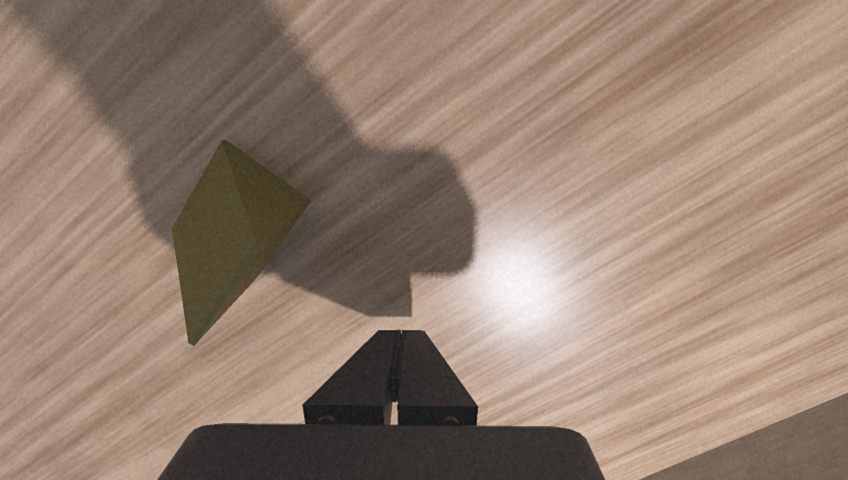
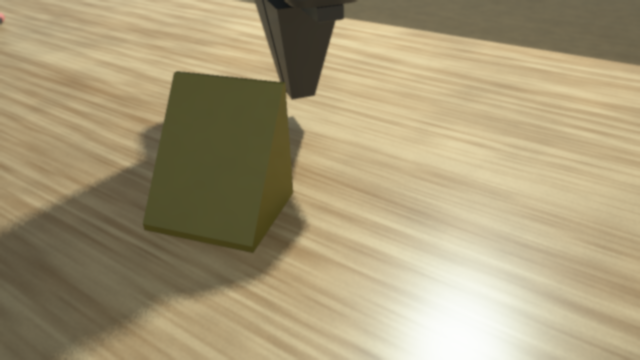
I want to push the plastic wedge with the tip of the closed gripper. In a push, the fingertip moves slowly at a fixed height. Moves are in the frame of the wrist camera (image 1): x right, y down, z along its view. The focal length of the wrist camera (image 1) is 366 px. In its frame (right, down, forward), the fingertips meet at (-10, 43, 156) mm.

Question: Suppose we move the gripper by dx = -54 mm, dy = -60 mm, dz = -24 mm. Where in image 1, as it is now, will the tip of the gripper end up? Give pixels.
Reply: (248, 192)

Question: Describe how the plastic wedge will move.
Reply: It slides, and turns counterclockwise by about 40° (seen from above).
